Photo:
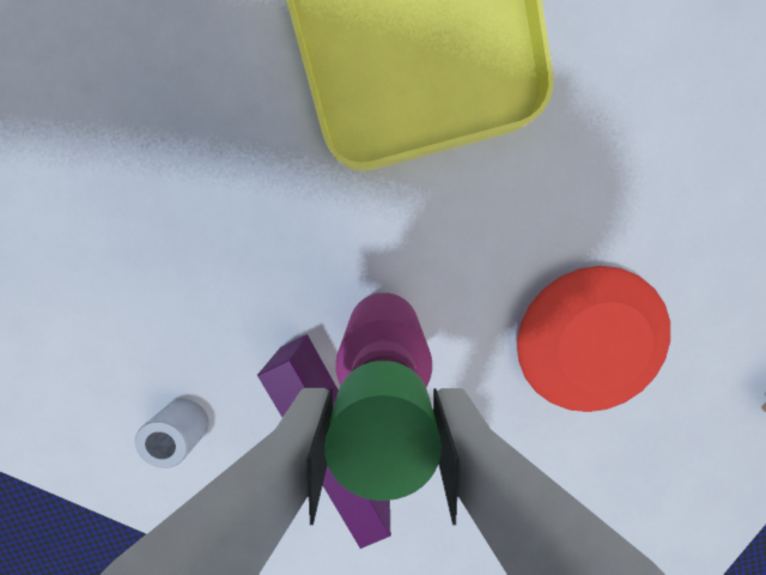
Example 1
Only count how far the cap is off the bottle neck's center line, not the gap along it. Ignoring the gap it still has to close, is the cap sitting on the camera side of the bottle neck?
Yes
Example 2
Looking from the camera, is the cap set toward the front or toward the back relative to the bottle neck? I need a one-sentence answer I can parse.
It is set toward the front.
